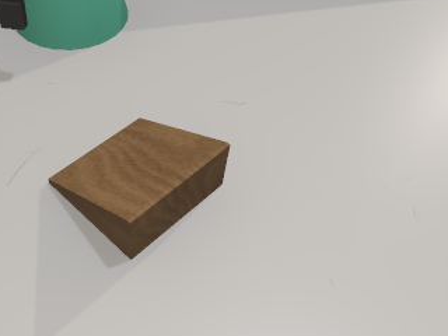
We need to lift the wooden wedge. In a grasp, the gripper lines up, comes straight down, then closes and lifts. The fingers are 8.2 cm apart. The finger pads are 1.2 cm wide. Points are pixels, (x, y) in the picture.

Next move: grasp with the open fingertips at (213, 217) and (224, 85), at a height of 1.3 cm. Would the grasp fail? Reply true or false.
true
